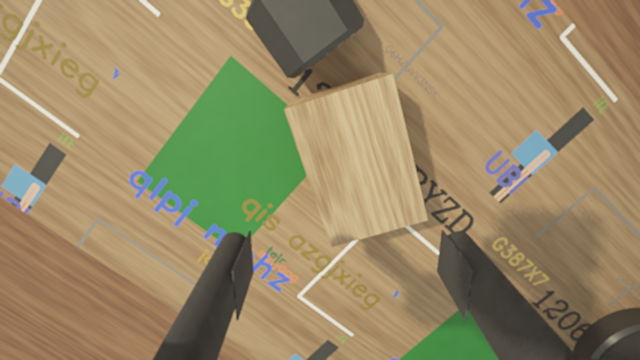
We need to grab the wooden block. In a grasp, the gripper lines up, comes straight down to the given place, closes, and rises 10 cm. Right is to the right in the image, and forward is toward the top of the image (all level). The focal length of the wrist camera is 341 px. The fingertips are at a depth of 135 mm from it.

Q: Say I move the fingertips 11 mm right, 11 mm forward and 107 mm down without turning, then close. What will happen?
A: A finger hits the wooden block on the way in.

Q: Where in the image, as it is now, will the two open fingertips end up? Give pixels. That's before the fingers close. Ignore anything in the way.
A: [296, 158] and [404, 157]

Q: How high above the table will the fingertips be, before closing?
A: 13 mm

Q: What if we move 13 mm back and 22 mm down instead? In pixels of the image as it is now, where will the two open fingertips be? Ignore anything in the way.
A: [262, 251] and [420, 251]

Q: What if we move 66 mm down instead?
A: [273, 193] and [401, 192]

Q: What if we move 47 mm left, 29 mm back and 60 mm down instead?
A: [195, 242] and [321, 242]

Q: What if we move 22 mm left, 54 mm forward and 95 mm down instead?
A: [240, 93] and [360, 93]

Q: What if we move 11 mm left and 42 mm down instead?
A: [245, 210] and [389, 209]

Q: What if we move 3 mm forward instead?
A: [251, 245] and [439, 244]
